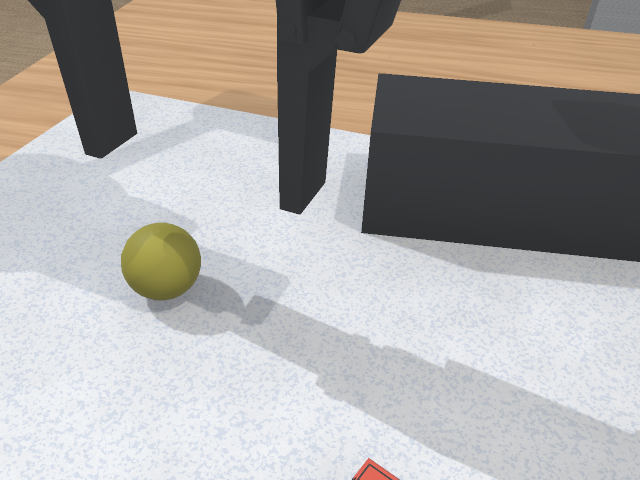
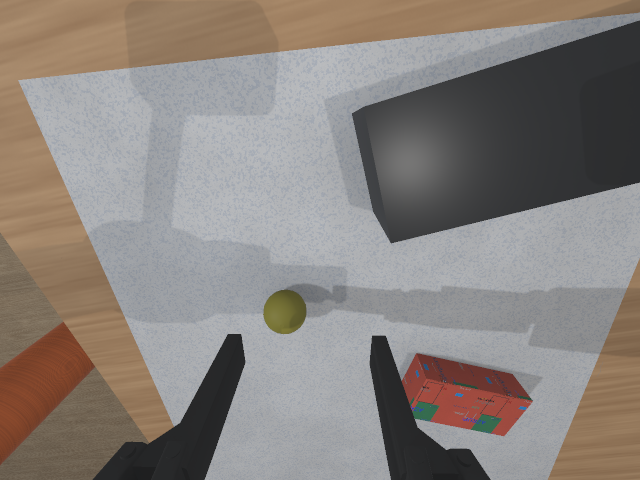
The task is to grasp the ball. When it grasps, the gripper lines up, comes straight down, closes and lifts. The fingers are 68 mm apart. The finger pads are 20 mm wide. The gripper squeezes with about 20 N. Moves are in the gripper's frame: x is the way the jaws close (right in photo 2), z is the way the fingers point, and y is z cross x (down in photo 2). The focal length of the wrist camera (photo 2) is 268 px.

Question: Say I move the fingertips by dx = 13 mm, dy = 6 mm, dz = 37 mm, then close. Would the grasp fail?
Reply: Yes.

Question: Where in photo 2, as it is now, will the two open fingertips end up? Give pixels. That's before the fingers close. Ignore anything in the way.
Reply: [279, 313] and [381, 314]

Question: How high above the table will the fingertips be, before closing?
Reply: 20 mm
